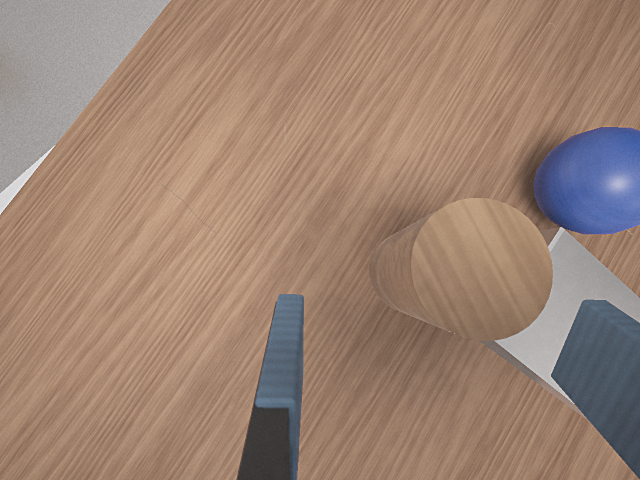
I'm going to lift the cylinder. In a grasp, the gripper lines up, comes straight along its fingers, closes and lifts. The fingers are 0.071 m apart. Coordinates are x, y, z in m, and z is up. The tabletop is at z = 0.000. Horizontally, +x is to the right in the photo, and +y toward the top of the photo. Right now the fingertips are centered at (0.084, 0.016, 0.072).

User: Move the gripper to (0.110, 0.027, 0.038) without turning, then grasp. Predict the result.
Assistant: It's held firmly, and lifts cleanly.

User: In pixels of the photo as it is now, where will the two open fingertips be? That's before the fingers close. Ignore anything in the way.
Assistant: (373, 291) and (555, 295)

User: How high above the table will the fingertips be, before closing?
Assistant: 0.038 m
